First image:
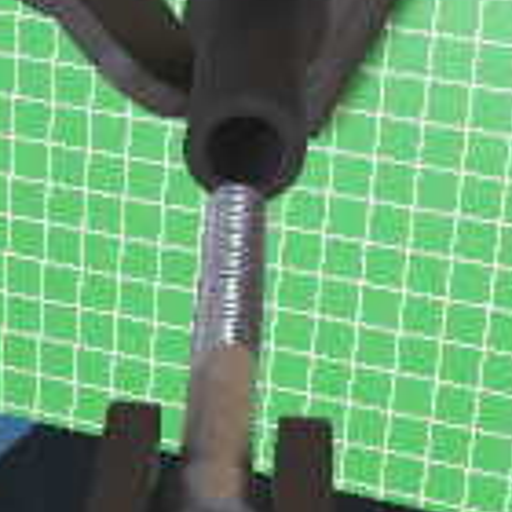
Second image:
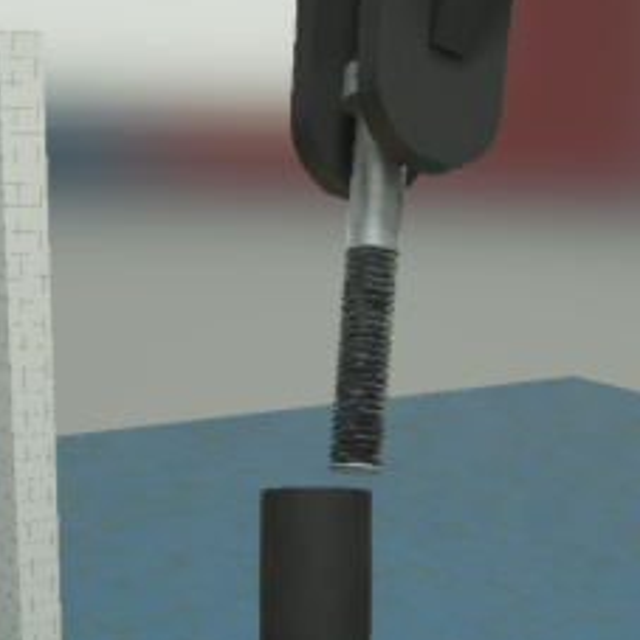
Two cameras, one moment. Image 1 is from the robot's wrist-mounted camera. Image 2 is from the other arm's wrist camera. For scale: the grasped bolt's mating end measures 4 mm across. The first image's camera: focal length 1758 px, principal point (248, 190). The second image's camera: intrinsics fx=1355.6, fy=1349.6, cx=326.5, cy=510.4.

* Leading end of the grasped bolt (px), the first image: (238, 207)
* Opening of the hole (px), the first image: (244, 150)
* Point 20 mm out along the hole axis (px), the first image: (230, 317)
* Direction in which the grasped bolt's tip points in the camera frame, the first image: [0.04, -0.54, 0.84]
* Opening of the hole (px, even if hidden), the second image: (316, 491)
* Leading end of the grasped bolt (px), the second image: (354, 471)
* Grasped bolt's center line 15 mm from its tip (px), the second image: (371, 268)
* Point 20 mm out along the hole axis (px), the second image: (317, 211)
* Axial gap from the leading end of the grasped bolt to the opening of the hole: 1.6 mm
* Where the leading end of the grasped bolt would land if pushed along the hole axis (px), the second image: (354, 494)
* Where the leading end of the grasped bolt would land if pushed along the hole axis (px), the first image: (239, 195)

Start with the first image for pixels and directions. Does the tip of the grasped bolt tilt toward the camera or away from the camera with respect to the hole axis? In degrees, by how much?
5° toward

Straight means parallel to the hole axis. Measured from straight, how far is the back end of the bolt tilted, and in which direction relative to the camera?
5°, away from the camera

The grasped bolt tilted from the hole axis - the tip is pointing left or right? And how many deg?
0°

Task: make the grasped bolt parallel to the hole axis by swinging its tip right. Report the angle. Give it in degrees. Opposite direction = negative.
0

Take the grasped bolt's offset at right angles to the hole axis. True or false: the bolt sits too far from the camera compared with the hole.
True

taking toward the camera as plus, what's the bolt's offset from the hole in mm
-3.2 mm
